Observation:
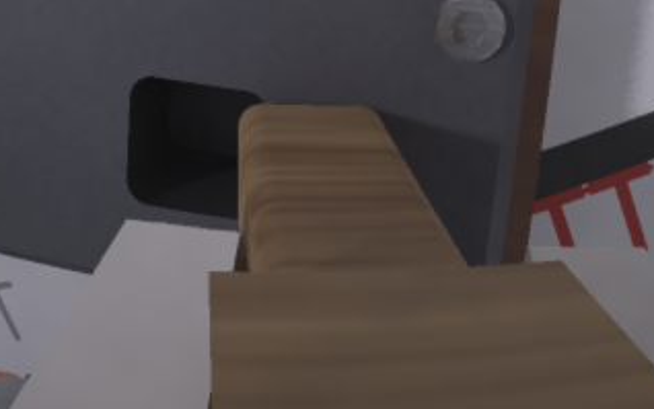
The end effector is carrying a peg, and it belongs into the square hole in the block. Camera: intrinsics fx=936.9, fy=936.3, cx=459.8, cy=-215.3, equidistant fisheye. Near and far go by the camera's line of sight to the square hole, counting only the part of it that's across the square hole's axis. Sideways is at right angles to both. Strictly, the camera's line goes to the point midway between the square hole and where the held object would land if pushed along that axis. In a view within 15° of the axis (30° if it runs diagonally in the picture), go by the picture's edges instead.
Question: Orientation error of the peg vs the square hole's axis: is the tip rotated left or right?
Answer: Left
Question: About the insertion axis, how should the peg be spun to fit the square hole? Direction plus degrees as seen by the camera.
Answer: CW 3°
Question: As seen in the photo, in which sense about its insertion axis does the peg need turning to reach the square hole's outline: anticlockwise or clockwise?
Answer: clockwise
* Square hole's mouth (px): [195, 149]
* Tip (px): [309, 171]
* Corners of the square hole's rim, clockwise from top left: [130, 72], [269, 93], [260, 223], [126, 201]
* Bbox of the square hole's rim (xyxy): [126, 72, 269, 223]
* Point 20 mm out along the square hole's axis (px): [131, 246]
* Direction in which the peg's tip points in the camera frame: [-0.25, 0.05, 0.97]
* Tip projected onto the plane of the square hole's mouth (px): [310, 166]
